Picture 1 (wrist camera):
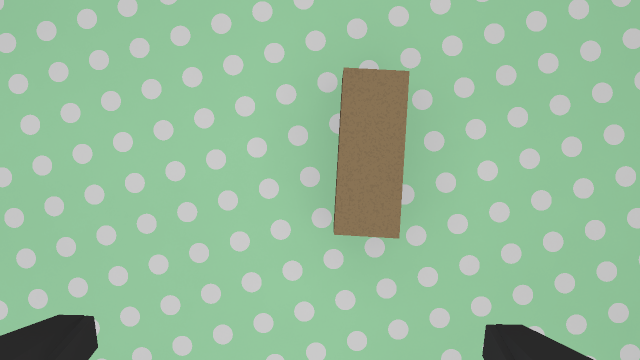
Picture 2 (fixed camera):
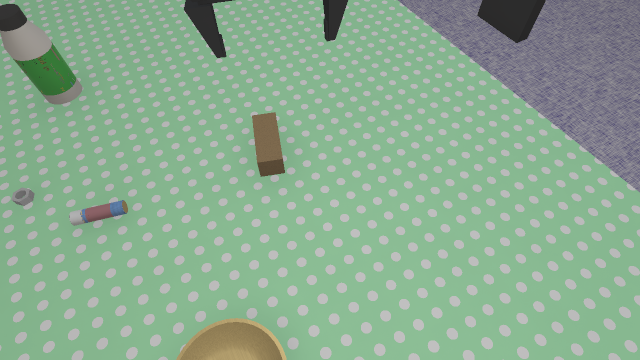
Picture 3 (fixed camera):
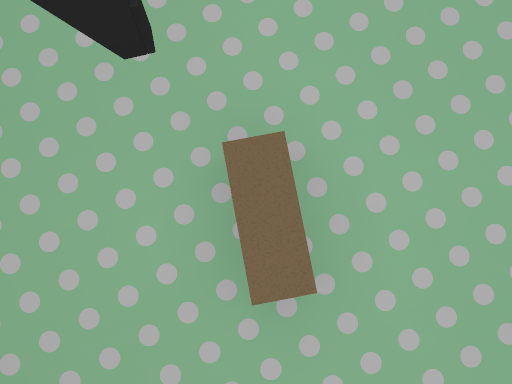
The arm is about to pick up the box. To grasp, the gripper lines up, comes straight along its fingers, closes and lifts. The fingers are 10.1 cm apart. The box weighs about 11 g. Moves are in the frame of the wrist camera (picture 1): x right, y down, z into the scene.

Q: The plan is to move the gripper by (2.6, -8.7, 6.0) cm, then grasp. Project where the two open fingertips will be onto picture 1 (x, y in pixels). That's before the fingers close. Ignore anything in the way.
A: (236, 57) and (498, 60)

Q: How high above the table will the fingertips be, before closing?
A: 3.4 cm

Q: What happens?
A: The fingers miss it, and close on air.
